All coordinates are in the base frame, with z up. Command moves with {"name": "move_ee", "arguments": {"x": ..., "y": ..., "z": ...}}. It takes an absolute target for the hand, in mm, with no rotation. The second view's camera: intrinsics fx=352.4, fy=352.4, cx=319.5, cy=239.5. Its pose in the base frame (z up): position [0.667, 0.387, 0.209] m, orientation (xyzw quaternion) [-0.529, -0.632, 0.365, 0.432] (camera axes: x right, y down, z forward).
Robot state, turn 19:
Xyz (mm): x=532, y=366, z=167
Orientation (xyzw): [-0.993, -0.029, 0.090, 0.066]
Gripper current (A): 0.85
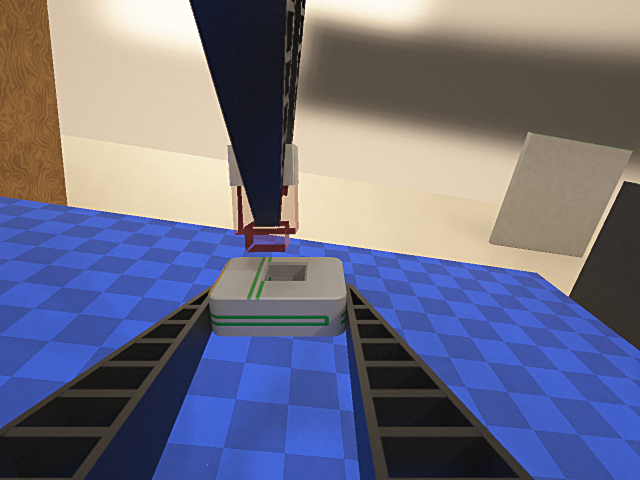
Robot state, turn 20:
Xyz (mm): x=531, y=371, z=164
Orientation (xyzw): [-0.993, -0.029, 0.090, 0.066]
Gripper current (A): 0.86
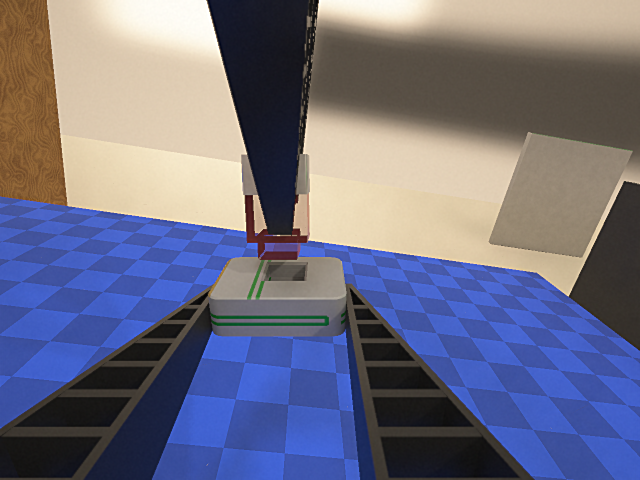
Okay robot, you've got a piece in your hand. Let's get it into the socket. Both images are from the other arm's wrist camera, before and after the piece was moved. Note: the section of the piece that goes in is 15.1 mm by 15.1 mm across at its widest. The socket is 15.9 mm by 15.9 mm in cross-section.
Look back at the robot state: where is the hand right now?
x=531, y=371, z=164

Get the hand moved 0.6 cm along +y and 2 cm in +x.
{"name": "move_ee", "arguments": {"x": 551, "y": 377, "z": 164}}

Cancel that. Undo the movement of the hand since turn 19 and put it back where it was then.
{"name": "move_ee", "arguments": {"x": 532, "y": 366, "z": 167}}

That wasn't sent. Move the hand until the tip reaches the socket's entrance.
{"name": "move_ee", "arguments": {"x": 531, "y": 374, "z": 157}}
